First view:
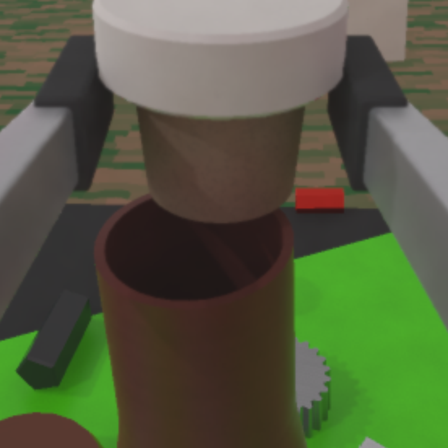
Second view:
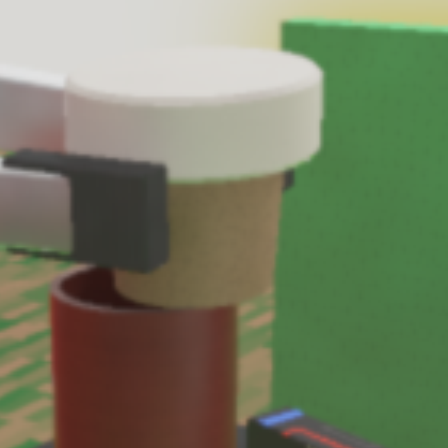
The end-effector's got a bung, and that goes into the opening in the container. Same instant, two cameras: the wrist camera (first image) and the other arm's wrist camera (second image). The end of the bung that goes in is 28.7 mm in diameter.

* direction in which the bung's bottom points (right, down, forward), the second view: [0.05, 0.92, 0.40]
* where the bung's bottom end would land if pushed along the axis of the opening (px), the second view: (193, 300)
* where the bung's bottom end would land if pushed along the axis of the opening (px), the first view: (221, 195)
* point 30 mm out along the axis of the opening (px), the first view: (180, 70)
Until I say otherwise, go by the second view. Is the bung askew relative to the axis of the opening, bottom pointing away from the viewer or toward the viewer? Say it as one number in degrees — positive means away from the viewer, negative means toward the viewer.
3
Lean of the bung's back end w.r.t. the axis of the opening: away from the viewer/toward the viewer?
toward
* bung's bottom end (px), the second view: (193, 281)
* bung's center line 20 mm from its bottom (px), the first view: (220, 76)
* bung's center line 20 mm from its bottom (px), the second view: (192, 161)
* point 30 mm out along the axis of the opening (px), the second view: (143, 108)
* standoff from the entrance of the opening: 3.3 mm
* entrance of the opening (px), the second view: (144, 284)
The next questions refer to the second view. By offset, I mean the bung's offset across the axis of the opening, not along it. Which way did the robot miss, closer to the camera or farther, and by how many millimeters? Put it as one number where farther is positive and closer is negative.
-9.7 mm
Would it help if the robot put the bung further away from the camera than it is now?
Yes
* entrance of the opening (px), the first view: (194, 238)
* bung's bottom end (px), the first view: (220, 179)
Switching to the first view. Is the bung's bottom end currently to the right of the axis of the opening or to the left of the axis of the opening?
right
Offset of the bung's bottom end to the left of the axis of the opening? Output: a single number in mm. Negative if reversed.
-5.2
